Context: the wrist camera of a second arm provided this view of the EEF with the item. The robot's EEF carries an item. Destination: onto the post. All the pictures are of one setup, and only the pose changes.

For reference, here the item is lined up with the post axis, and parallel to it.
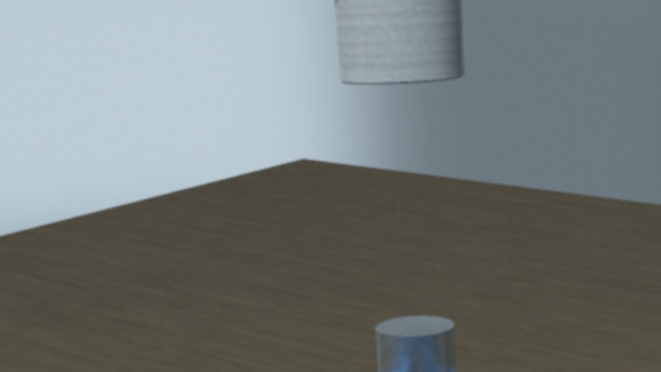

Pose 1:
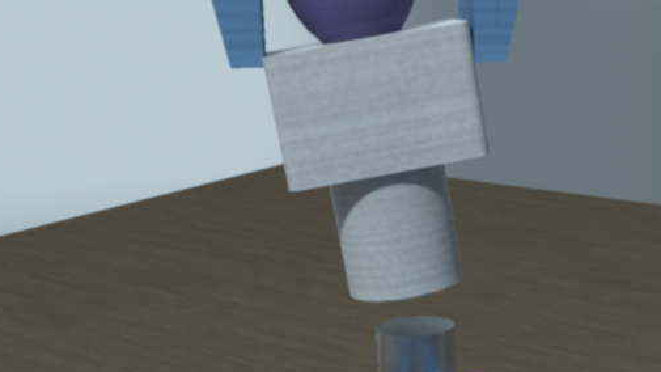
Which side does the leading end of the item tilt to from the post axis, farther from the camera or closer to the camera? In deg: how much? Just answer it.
0°
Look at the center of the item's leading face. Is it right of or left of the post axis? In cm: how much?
0.08 cm left
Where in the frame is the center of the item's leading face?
[407, 285]
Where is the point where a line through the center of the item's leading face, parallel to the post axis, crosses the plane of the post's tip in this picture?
[408, 312]
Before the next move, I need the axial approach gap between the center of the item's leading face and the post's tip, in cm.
0.38

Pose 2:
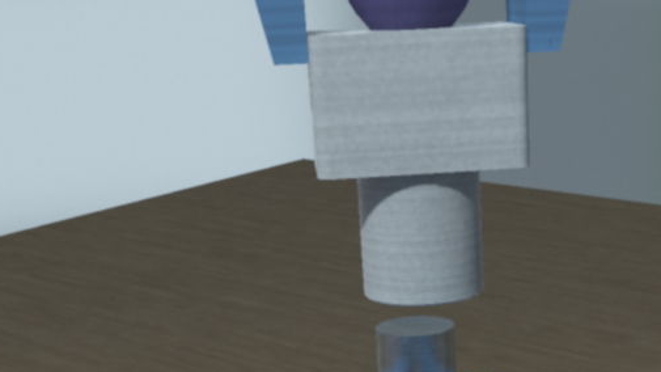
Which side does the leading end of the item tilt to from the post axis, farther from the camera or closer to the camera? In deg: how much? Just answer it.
0°
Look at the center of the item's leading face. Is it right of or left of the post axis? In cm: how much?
0.14 cm right
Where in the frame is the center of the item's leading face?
[424, 291]
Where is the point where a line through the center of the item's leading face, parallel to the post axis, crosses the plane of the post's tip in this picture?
[425, 325]
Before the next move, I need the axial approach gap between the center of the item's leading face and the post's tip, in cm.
0.46

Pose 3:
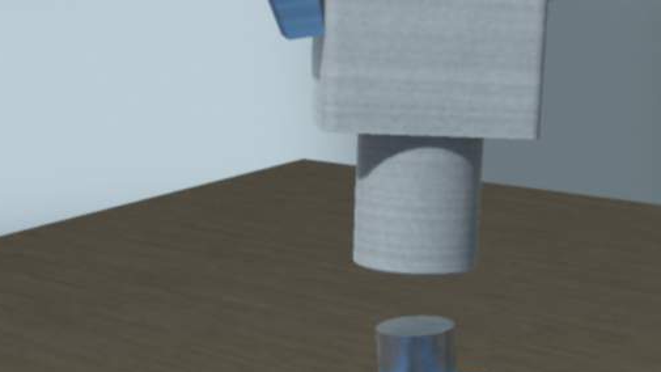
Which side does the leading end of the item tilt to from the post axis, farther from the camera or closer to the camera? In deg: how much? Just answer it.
2° closer
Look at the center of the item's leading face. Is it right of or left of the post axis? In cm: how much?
0.04 cm right
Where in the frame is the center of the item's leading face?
[415, 263]
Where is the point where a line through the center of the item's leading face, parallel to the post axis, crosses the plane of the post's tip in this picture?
[418, 333]
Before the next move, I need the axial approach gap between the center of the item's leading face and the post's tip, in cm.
0.94

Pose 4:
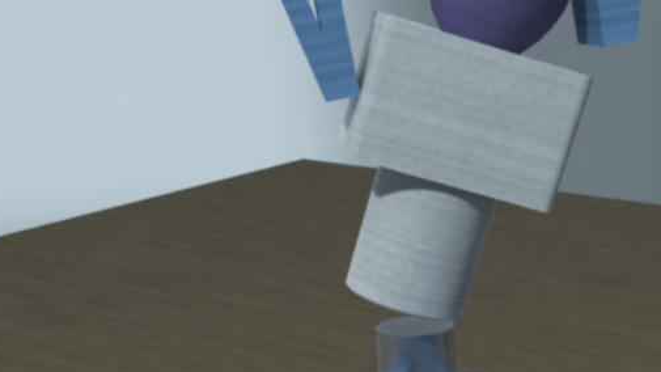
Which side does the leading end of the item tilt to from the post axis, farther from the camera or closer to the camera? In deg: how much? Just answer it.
0°
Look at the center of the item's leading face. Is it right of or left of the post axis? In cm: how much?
0.13 cm left
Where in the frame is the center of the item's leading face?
[404, 299]
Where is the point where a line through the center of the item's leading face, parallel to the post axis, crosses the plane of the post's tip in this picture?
[405, 332]
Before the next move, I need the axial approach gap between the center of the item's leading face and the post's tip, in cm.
0.44

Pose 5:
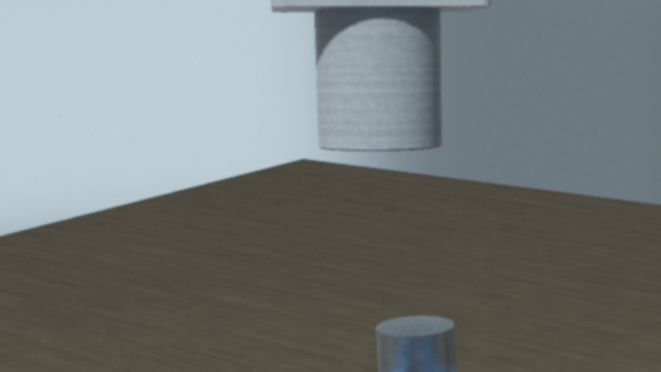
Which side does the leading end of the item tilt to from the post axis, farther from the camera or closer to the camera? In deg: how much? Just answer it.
3° closer
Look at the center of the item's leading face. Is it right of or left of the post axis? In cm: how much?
0.33 cm left
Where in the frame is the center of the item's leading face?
[380, 147]
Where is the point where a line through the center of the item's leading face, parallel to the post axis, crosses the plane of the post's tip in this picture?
[390, 327]
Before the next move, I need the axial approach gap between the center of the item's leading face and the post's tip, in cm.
2.40

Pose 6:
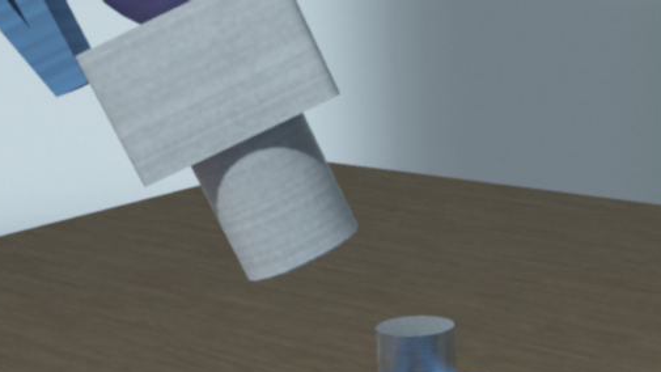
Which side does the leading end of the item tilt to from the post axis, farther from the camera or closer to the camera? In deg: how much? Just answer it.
0°
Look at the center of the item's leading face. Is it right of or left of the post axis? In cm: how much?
1.41 cm left
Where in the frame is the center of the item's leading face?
[304, 253]
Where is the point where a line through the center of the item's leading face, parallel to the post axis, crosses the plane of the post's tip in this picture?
[310, 332]
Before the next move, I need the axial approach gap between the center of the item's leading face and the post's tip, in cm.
1.07

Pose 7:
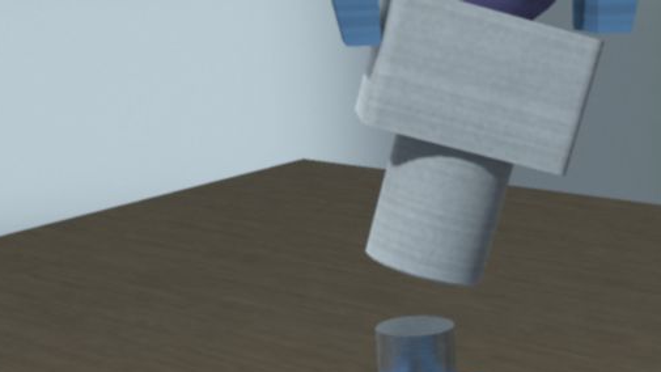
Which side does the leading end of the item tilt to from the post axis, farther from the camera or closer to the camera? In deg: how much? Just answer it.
1° closer
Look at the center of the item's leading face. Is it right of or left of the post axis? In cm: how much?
0.15 cm right
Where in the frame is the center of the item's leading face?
[423, 266]
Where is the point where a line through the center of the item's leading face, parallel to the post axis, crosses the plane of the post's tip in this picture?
[426, 323]
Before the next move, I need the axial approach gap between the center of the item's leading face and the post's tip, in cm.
0.78
